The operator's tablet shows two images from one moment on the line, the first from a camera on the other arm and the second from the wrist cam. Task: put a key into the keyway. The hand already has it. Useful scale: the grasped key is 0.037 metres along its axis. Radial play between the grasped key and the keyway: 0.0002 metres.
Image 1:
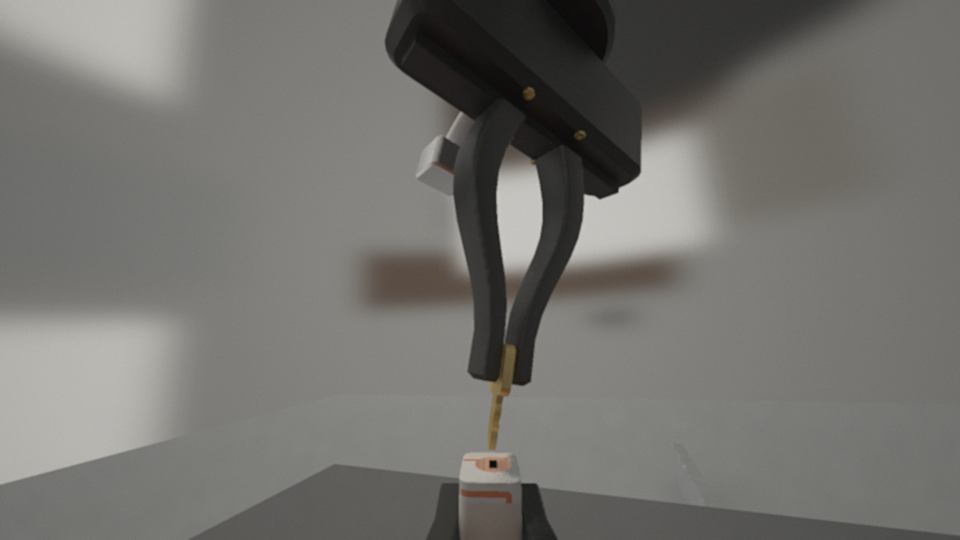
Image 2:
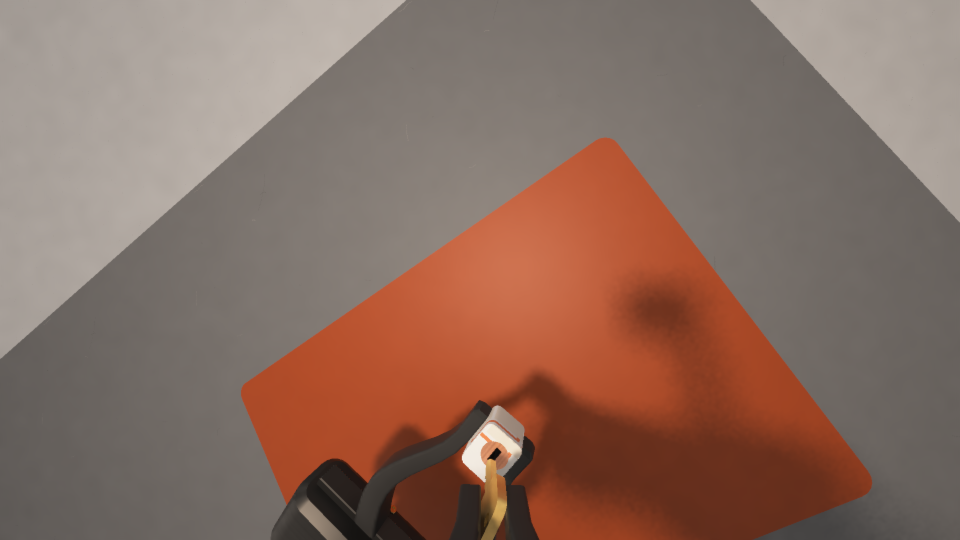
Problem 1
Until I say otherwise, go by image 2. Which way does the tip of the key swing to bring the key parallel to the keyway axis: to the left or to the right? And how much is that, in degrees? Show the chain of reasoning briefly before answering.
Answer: Tip at (489, 463)
30 mm back along its center line: (491, 515)
If it were straight, that would be at (475, 513)
The difference has a component of 15.9 px to the right
At about 2.95 px/mm, that's 15.9 / 2.95 = 5.4 mm
Its rear end leans asin(5.4 / 30) = 10° that way, so its tip points to the left
=> Right, 10 degrees
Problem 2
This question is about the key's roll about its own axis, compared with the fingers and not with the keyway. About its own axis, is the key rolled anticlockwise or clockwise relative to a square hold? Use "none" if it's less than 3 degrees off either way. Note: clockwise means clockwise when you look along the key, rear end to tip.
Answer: Clockwise
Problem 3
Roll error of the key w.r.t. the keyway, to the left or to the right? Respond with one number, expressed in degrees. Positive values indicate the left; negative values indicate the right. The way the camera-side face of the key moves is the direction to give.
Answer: 13
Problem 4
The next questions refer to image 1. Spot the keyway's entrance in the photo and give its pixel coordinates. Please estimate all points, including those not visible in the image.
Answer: (493, 464)
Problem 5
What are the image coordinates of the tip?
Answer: (491, 449)
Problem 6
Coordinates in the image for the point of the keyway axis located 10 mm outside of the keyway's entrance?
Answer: (493, 434)
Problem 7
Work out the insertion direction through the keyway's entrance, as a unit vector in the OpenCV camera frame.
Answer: [0.00, 0.98, -0.18]
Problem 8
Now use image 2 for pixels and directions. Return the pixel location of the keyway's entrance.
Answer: (494, 455)
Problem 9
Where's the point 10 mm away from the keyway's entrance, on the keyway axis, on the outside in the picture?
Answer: (490, 468)
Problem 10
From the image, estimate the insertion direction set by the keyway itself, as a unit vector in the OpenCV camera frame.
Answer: [0.20, 0.01, 0.98]
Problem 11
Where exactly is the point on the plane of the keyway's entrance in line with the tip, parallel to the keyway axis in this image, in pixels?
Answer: (491, 456)
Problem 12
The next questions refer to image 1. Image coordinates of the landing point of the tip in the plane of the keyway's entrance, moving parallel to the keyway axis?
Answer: (491, 465)
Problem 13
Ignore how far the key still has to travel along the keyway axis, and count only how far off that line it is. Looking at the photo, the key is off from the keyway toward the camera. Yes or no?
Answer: Yes
